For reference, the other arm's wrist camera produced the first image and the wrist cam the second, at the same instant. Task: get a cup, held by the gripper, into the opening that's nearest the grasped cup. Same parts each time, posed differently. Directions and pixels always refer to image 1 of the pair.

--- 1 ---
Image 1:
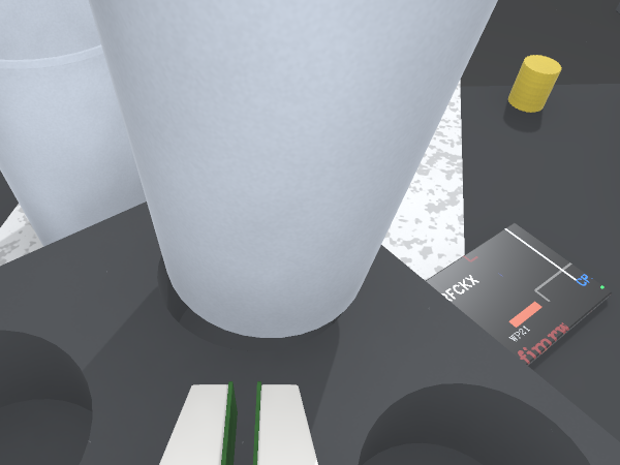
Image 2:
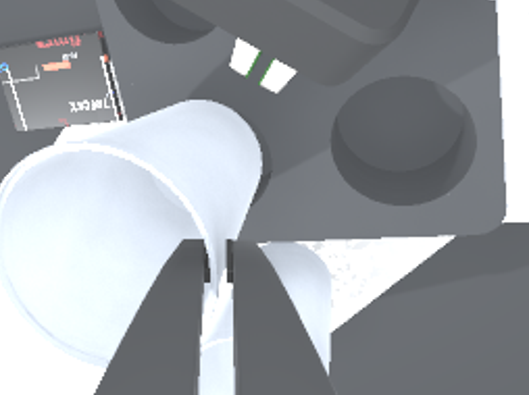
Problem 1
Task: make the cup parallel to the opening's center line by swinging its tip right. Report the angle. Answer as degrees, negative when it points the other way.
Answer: 2
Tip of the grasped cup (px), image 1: (267, 251)
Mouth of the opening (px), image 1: (257, 269)
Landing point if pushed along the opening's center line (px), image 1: (266, 284)

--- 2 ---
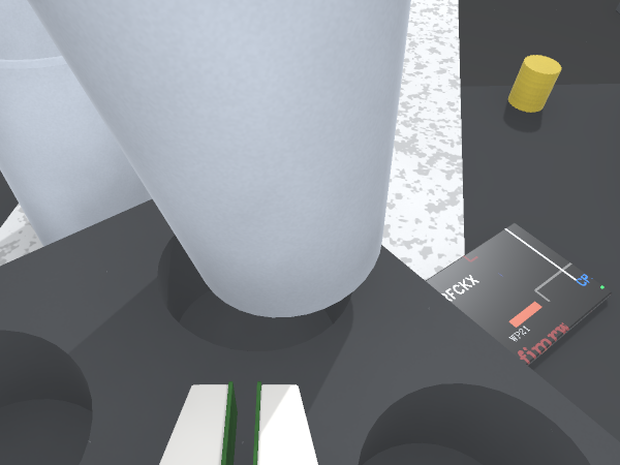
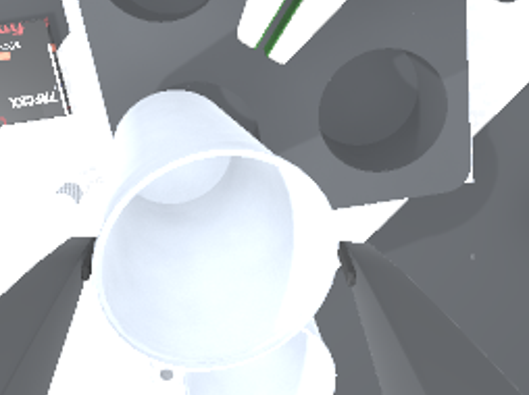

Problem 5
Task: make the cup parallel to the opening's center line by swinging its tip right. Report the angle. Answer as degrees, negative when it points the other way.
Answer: -11
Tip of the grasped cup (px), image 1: (287, 236)
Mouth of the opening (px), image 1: (257, 269)
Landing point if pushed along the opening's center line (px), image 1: (285, 259)
